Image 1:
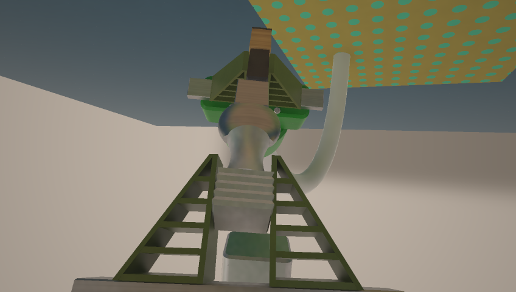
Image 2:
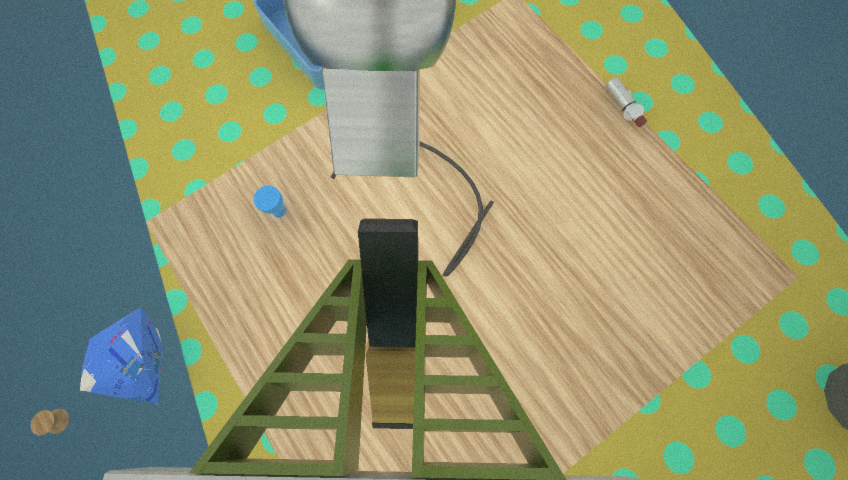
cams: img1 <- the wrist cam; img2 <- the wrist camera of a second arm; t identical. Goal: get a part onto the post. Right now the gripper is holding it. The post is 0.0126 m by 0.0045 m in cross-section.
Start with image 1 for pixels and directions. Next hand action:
Move the part 2 mm right and 3 mm away from the camera. Then slide it straight on.

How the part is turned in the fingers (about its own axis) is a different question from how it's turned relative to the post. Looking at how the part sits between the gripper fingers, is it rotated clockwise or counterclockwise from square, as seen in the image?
Clockwise

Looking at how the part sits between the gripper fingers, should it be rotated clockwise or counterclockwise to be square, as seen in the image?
Counterclockwise

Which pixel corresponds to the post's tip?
[257, 80]

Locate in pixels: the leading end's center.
[252, 87]

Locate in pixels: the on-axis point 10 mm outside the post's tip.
[256, 90]

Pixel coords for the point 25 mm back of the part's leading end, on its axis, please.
[250, 116]

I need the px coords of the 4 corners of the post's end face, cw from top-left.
[248, 78], [266, 80], [265, 83], [247, 81]

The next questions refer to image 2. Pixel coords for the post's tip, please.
[388, 221]

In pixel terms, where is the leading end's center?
[377, 167]

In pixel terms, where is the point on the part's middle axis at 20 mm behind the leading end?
[372, 67]

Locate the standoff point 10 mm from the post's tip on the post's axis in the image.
[385, 179]

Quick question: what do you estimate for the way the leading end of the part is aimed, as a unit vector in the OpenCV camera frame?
[-0.02, 0.81, 0.59]

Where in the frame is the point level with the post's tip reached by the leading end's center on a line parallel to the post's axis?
[380, 214]

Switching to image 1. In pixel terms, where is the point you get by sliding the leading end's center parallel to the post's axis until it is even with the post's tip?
[254, 76]

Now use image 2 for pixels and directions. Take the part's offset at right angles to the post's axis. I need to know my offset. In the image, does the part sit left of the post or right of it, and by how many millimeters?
Left of it, 1 mm
